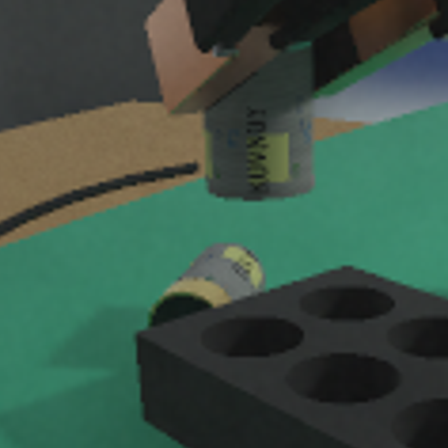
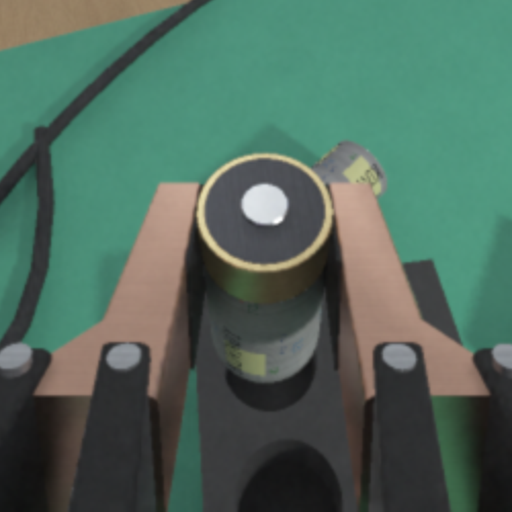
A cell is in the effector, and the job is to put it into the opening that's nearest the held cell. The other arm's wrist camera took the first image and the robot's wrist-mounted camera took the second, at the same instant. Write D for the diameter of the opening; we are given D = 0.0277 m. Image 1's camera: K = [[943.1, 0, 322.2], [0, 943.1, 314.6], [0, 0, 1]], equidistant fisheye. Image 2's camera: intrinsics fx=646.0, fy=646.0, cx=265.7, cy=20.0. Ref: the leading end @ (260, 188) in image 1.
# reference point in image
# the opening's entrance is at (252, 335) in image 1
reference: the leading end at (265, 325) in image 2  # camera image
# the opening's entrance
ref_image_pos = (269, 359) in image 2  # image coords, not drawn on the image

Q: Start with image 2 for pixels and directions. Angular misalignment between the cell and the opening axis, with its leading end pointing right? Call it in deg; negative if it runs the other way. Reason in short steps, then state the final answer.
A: Leading end at (265, 325)
50 mm back along its center line: (264, 207)
If it were straight, that would be at (262, 210)
The difference has a component of 2.0 px right
At about 5.22 px/mm, that's 2.0 / 5.22 = 0.4 mm
Its rear end leans asin(0.4 / 50) = 0° that way
Answer: 0
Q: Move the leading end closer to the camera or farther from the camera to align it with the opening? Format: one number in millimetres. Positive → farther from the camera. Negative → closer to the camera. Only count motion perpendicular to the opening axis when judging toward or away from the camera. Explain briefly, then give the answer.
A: Image 2: leading end at (265, 325), opening at (269, 359)
Image 1: leading end at (260, 188), opening at (252, 335)
Let g be the gap along the axis, d the offset away from image 2's camera, and s the offset to the right in image 2
s ≈ -1.0 mm
In image 2 it looks 7.3 mm out along the axis: 0.36 g + 0.93 d + 0.01 s = 7.3
In image 1 it looks 35.3 mm out along the axis: 0.92 g + 0.34 d + 0.2 s = 35.3
Solving: g = 41.6 mm, d = -8.3 mm
Answer: 8.3
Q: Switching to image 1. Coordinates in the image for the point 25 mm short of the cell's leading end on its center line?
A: (257, 85)
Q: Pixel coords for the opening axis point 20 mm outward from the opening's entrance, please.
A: (249, 263)
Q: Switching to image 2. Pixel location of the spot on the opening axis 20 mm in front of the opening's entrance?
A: (269, 329)
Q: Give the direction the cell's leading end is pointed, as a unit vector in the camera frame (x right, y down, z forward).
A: [0.00, 0.76, 0.65]
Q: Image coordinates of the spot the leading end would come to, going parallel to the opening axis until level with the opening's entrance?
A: (266, 389)
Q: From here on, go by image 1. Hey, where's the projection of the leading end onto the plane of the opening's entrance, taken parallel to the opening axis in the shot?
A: (265, 347)
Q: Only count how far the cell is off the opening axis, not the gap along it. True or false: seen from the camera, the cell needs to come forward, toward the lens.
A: False
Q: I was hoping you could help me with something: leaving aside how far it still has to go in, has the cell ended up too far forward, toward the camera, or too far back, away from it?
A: forward
